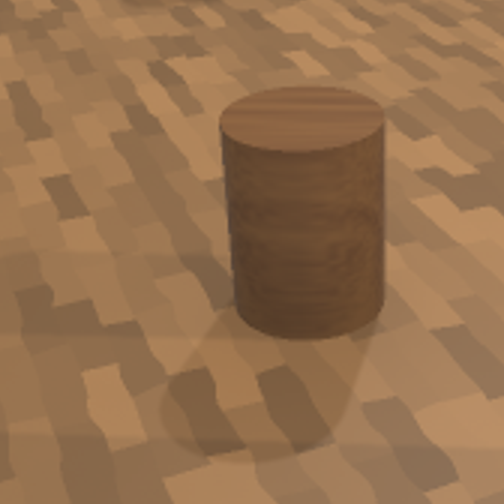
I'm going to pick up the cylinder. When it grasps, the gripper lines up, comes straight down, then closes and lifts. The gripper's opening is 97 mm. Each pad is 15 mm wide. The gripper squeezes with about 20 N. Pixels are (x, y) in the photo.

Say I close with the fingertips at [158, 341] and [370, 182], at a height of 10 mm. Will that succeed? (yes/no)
yes
